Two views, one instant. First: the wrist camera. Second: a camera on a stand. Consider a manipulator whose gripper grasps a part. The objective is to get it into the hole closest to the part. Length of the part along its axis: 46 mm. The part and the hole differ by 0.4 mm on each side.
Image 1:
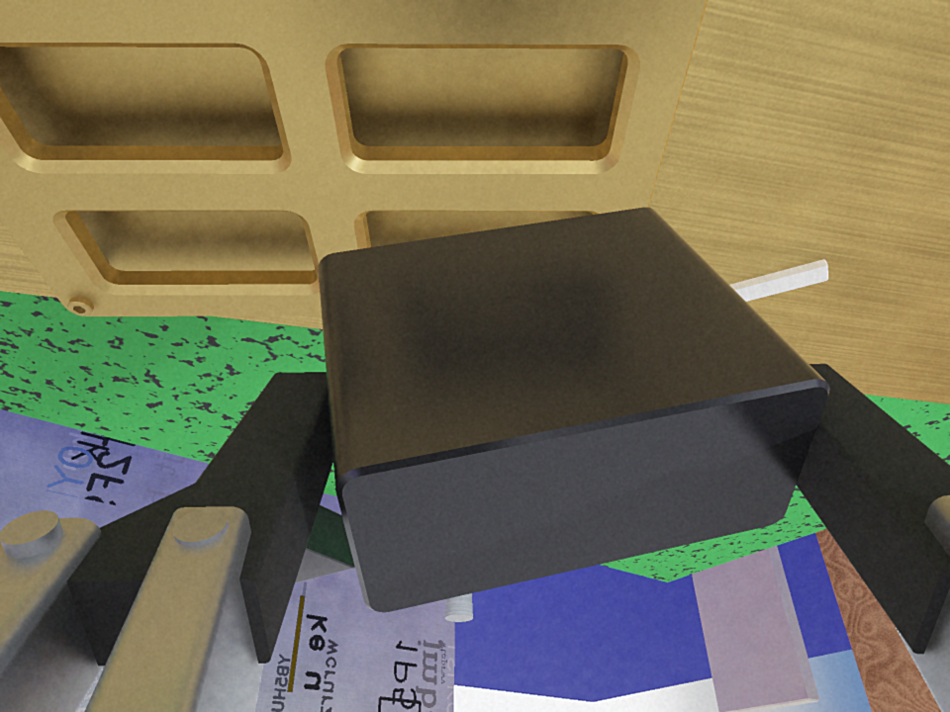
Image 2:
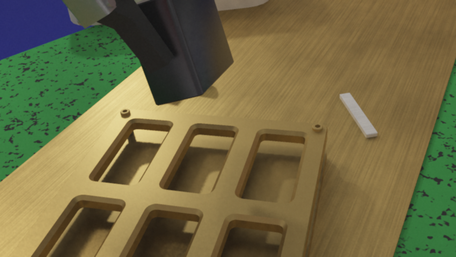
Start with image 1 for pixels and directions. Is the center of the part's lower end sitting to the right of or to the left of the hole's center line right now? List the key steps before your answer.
Leading end at [495, 295], hole at [482, 114]
Gap along the axis ≈ 45.3 mm
Pushed straight in, it lands at [489, 128]
Its miss has a component of 6.5 px to the right
Scale that way ≈ 4.9 px/mm
Offset = 6.5 / 4.9 = 1.3 mm
Answer: right

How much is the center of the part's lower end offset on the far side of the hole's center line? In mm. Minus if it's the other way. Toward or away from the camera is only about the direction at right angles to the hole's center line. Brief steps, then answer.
Image 1: leading end at [495, 295], hole at [482, 114]
Image 2: leading end at [197, 82], hole at [201, 155]
Let g be the gap along the axis, d the offset away from image 1's camera, and s the offset to the right in image 1
s ≈ 1.3 mm
In image 1 it looks 28.5 mm out along the axis: 0.57 g + 0.82 d - 0.01 s = 28.5
In image 2 it looks 36.2 mm out along the axis: 0.8 g - 0.2 d + 0.57 s = 36.2
Solving: g = 45.2 mm, d = 3.4 mm
Answer: +3.4

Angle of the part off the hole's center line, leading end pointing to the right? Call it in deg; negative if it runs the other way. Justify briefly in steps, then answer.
Leading end at [495, 295]
30 mm back along its center line: [550, 413]
If it were straight, that would be at [501, 456]
The difference has a component of 48.2 px to the right
At about 7.3 px/mm, that's 48.2 / 7.3 = 6.6 mm
Its tail end leans asin(6.6 / 30) = 13° that way, so its leading end points to the left
Answer: -13

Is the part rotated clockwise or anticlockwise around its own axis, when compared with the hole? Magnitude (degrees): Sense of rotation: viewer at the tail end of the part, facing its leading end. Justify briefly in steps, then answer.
Across its leading end, its midline runs from [333, 321] to [646, 271]
Matched to the hole, that would run from [332, 318] to [646, 274]
So it's rolled about 1° anticlockwise
Answer: anticlockwise, 1°

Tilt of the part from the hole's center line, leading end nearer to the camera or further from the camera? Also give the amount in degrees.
further, 17°
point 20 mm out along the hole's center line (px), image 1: [484, 180]
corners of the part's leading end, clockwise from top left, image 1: [319, 256], [654, 207], [639, 327], [345, 378]
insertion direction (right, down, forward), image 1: [-0.01, -0.81, 0.58]
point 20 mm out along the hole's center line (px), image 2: [196, 125]
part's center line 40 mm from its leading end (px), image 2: [171, 4]
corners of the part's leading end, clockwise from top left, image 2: [155, 106], [194, 72], [234, 62], [202, 95]
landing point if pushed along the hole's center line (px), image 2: [207, 154]
